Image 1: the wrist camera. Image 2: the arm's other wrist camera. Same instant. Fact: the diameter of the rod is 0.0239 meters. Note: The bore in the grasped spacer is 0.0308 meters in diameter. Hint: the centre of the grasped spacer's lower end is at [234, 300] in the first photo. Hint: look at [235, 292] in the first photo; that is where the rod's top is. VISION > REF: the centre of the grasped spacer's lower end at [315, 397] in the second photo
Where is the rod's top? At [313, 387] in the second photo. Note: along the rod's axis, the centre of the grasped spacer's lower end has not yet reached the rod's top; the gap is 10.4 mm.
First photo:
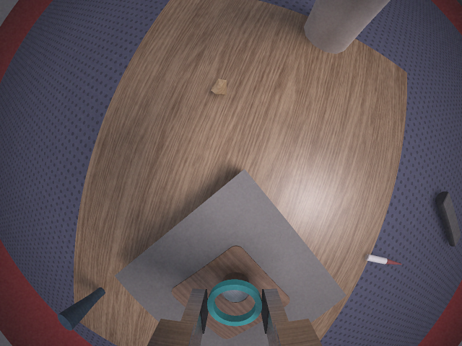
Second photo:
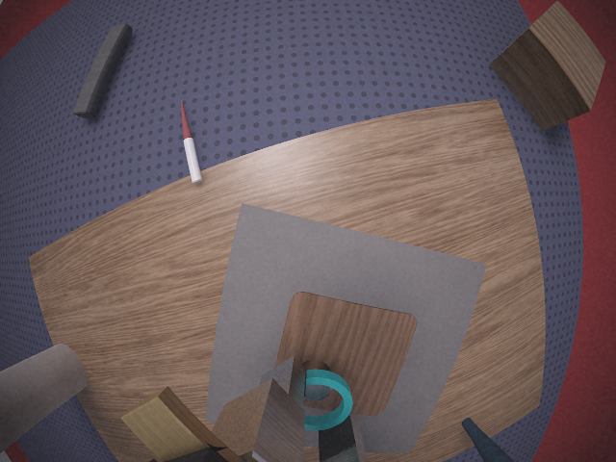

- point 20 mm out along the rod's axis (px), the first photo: [235, 307]
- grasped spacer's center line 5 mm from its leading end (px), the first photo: [234, 304]
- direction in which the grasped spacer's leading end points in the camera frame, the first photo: [0.04, 0.03, 1.00]
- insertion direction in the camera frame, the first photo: [0.01, 0.01, 1.00]
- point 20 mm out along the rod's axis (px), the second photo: [313, 407]
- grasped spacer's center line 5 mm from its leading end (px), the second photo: [315, 402]
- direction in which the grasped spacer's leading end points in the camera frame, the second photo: [-0.01, -0.05, 1.00]
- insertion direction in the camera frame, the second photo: [0.00, -0.01, 1.00]
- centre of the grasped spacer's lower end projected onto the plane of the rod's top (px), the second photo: [315, 387]
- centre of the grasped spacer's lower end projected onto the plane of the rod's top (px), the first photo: [235, 293]

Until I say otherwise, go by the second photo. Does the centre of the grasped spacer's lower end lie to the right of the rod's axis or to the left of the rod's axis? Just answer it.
right

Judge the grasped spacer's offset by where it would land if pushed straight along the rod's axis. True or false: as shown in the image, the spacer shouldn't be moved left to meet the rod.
False
